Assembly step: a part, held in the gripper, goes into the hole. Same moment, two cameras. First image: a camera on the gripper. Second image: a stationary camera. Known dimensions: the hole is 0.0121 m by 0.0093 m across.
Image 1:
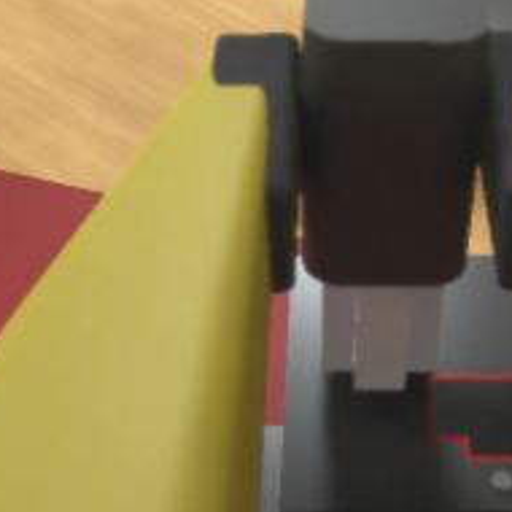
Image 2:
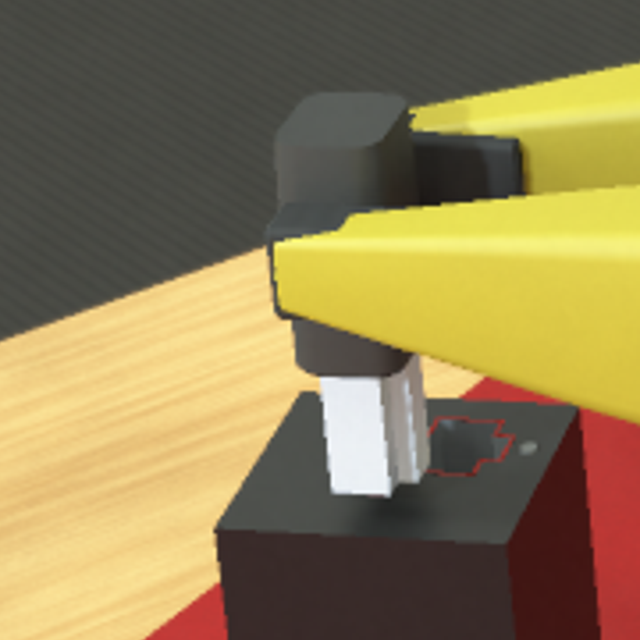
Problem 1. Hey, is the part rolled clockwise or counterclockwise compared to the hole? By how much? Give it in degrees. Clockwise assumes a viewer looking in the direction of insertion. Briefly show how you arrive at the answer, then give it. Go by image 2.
Across its lower end, its midline runs from (338, 469) to (415, 473)
Matched to the hole, that would run from (338, 469) to (415, 473)
So it's rolled about 0°
So: 0°

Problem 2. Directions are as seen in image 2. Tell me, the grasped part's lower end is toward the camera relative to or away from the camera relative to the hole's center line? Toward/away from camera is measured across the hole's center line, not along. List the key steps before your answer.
Image 2: lower end at (376, 471), hole at (455, 446)
Image 1: lower end at (377, 347), hole at (492, 407)
Let g be the gap along the axis, d the offset away from image 2's camera, and s the offset to the right in image 2
s ≈ -9.0 mm
In image 2 it looks -1.8 mm out along the axis: 0.88 g + 0.47 d = -1.8
In image 1 it looks -12.3 mm across the axis (right is positive): 0.86 d + 0.51 s = -12.3
Solving: g = 2.7 mm, d = -9.0 mm
So: toward

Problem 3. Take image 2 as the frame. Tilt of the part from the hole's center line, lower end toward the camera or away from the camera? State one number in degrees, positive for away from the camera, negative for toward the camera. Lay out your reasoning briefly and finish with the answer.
If it were straight, the part would be seen about 62° from end-on
It's seen about 63° from end-on
Its top leans 63 - 62 = 1° away from the camera, so its lower end points toward the camera
So: -1
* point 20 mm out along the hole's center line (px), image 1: (507, 266)
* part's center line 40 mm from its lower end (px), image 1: (394, 22)
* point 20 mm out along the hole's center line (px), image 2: (439, 286)
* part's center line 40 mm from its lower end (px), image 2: (343, 137)
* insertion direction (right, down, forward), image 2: [0.05, 0.89, 0.46]
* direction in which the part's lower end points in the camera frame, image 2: [0.04, 0.90, 0.44]
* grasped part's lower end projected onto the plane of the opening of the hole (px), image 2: (378, 493)
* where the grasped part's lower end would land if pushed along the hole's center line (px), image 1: (377, 364)

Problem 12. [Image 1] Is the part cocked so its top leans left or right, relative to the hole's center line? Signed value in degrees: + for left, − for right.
-1

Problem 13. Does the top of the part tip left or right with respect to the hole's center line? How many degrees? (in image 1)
right, 1°
